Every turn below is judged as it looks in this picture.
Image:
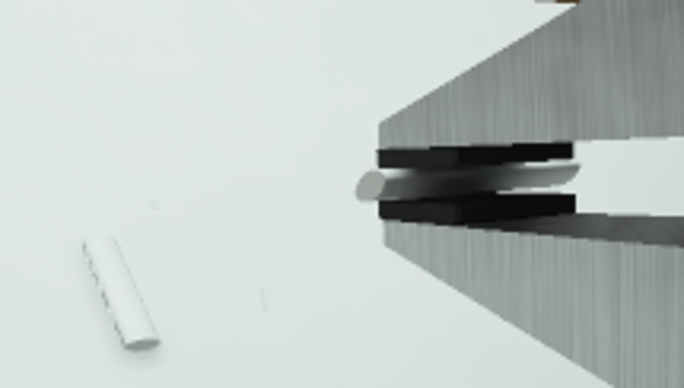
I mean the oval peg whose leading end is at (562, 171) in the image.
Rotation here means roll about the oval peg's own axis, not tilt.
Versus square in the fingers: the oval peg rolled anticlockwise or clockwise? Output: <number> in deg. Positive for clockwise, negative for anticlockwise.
-16
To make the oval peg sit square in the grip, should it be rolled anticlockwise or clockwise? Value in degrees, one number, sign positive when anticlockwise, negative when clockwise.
-16
